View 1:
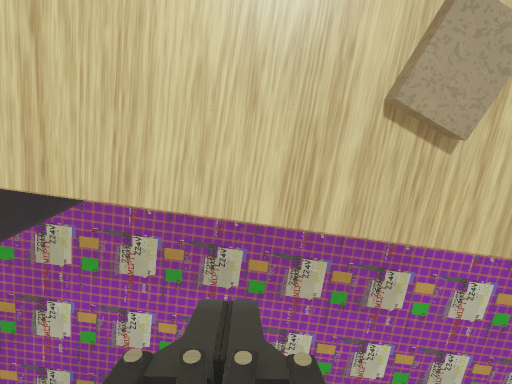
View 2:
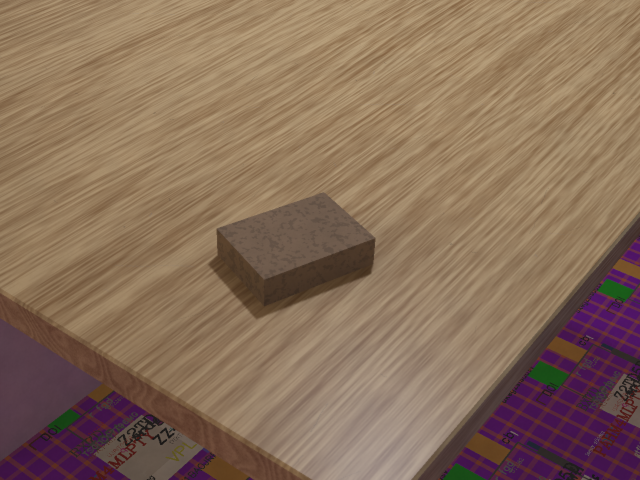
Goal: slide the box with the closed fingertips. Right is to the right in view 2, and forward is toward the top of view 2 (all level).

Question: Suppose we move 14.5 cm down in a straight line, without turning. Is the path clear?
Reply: Yes
